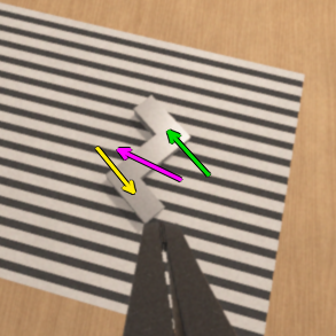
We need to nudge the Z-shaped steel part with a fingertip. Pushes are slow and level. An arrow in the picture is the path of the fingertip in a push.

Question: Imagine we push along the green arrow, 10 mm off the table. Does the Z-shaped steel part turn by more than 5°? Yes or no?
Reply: Yes
